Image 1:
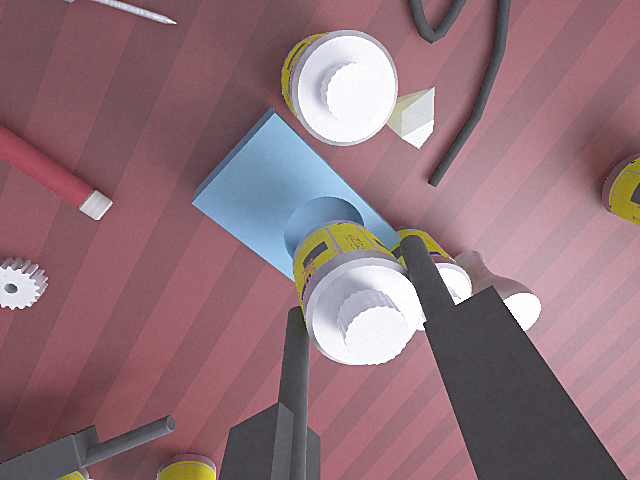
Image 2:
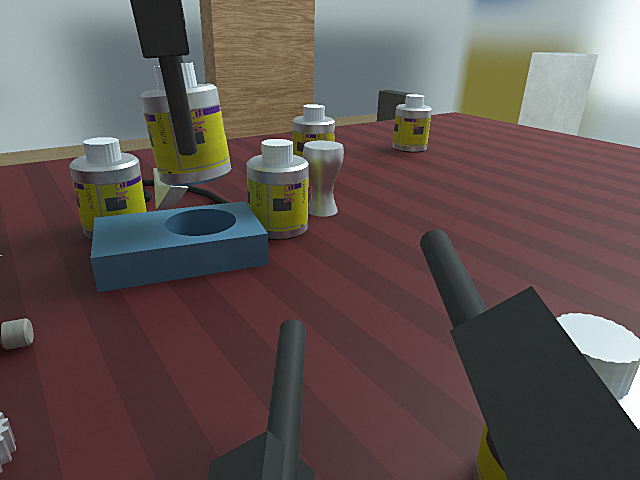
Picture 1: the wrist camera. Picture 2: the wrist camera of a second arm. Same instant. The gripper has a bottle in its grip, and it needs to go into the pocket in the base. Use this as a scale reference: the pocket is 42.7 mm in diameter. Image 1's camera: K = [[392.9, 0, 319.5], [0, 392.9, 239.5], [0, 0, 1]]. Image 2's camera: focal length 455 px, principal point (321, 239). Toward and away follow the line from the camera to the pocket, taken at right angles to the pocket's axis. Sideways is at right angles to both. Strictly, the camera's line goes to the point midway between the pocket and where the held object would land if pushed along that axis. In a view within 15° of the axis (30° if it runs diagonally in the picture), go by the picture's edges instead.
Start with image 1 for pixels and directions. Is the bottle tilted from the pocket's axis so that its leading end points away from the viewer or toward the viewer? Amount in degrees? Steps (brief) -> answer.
If it were straight, the bottle would be seen about 32° from end-on
It's seen about 25° from end-on
Its tail end leans 32 - 25 = 7° toward the viewer, so its leading end points away from the viewer
=> away, 7 degrees
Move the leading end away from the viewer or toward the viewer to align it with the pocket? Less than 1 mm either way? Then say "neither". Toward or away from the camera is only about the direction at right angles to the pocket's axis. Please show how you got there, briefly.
Image 1: leading end at (336, 262), pocket at (324, 235)
Image 2: leading end at (196, 176), pocket at (200, 221)
Let g be the gap along the axis, d the offset away from image 1's camera, and s the offset to the right in image 1
s ≈ -0.1 mm
In image 1 it looks 13.3 mm out along the axis: 0.46 g + 0.89 d = 13.3
In image 2 it looks 26.5 mm out along the axis: 0.92 g - 0.1 d + 0.37 s = 26.5
Solving: g = 28.8 mm, d = 0.0 mm
=> neither
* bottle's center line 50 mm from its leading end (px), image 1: (367, 316)
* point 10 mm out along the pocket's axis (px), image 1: (328, 243)
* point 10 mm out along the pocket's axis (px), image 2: (199, 206)
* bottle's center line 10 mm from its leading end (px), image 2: (193, 159)
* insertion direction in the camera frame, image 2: [-0.03, 0.91, 0.42]
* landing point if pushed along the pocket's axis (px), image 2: (201, 221)
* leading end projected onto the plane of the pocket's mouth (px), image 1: (324, 235)
